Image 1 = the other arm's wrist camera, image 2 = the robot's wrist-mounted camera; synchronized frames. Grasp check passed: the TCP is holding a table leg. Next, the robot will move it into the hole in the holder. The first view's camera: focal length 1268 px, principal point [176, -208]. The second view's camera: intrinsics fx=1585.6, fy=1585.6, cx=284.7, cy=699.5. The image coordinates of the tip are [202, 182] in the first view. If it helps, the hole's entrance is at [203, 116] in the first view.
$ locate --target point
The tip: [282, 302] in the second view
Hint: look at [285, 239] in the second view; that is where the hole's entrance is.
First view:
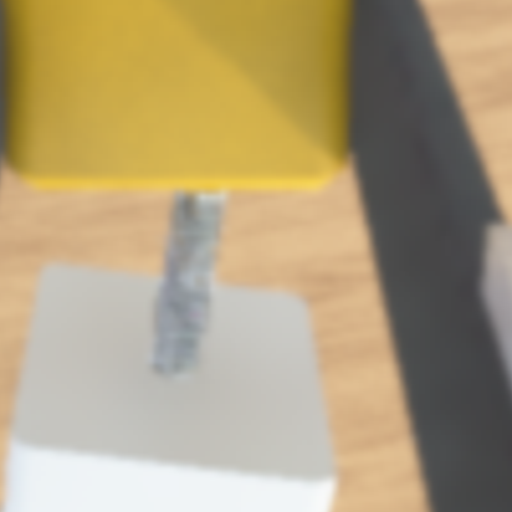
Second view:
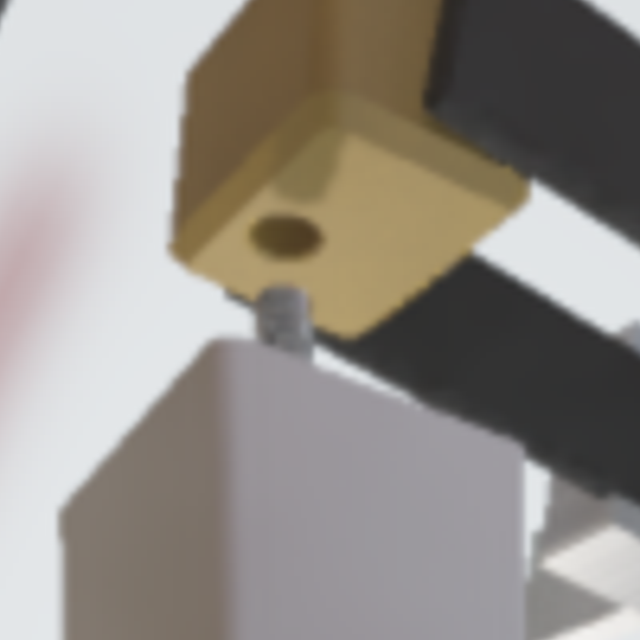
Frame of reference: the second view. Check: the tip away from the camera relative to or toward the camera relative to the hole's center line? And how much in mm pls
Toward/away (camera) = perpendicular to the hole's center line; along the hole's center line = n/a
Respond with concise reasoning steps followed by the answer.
The second view: tip at [282, 302], hole at [285, 239]
The first view: tip at [202, 182], hole at [203, 116]
Let g be the gap along the axis, d the offset away from the second view's camera, and s the offset to the right in the second view
s ≈ 0.2 mm
In the second view it looks 6.2 mm out along the axis: 0.81 g + 0.58 d = 6.2
In the first view it looks -0.2 mm across the axis (right is positive): 0.88 d - 0.47 s = -0.2
Solving: g = 7.7 mm, d = -0.1 mm
Answer: toward, 0.1 mm

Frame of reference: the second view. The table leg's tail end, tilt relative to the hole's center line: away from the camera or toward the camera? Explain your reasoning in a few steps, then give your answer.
Tip at [282, 302]
30 mm back along its center line: [286, 556]
If it were straight, that would be at [263, 573]
The difference has a component of 16.0 px toward the camera
At about 4.42 px/mm, that's 16.0 / 4.42 = 3.6 mm
Its tail end leans asin(3.6 / 30) = 7° that way, so its tip points away from the camera
Answer: toward

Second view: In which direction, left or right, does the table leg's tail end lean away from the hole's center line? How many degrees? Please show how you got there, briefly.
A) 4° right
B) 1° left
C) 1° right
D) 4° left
Tip at [282, 302]
30 mm back along its center line: [286, 556]
If it were straight, that would be at [263, 573]
The difference has a component of 21.9 px right
At about 10.65 px/mm, that's 21.9 / 10.65 = 2.1 mm
Its tail end leans asin(2.1 / 30) = 4° that way, so its tip points left
Answer: A
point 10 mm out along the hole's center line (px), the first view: [203, 201]
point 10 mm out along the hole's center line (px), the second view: [279, 322]
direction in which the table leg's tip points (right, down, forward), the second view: [-0.01, -0.90, 0.44]
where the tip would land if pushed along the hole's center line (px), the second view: [286, 238]
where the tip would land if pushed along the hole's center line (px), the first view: [202, 117]

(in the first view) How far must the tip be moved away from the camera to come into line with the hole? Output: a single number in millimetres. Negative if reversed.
0.1
